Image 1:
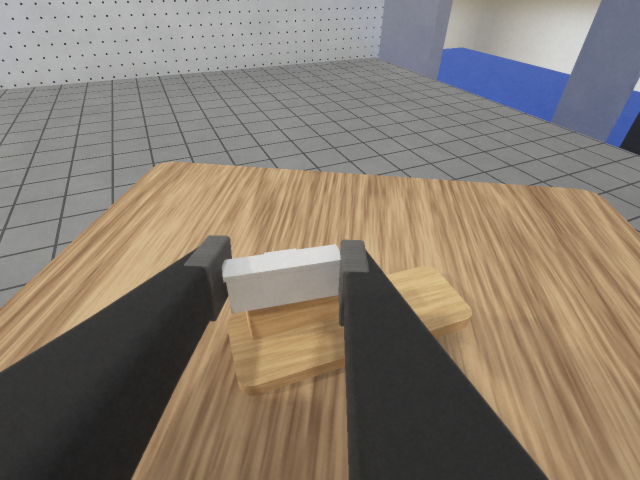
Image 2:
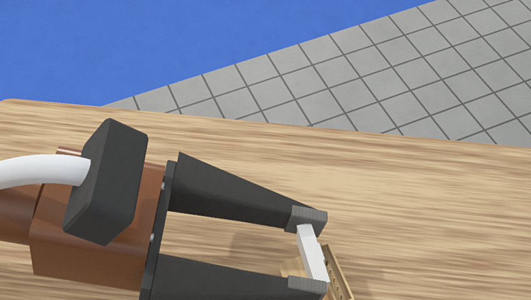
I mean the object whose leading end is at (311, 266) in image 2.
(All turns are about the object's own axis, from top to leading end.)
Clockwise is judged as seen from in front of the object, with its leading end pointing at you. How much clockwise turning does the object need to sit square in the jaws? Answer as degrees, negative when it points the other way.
-18

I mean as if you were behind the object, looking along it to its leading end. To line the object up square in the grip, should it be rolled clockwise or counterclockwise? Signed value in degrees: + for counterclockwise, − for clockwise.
-18
